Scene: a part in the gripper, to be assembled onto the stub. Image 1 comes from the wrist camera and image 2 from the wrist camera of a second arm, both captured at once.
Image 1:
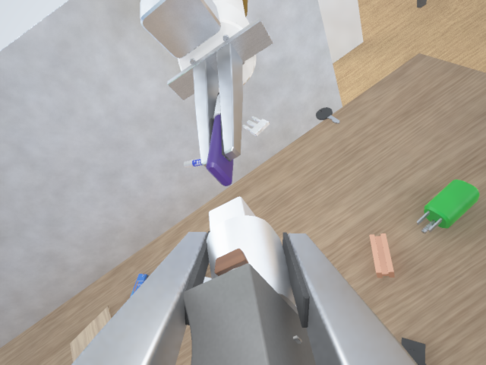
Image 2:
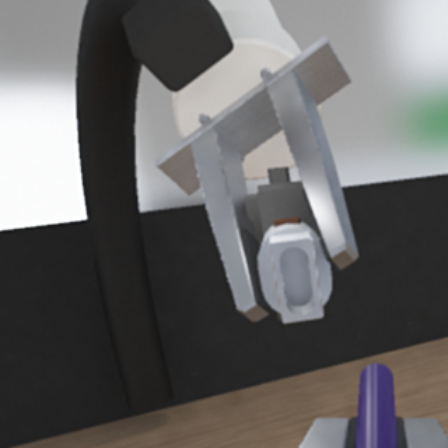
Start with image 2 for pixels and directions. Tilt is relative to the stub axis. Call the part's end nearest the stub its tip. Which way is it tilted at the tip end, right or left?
right

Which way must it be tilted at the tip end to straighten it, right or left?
left

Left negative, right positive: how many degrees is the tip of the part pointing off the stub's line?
11°

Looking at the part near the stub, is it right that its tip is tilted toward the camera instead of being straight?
Yes

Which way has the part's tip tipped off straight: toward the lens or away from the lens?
Toward the lens, by 3°.

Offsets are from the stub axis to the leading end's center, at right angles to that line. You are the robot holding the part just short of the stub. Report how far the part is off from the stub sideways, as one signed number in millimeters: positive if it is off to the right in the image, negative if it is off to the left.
-26.4 mm

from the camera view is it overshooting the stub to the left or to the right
to the left

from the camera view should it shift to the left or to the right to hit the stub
to the right

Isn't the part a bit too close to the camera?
Yes

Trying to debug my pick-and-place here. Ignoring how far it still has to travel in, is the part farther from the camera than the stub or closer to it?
Closer
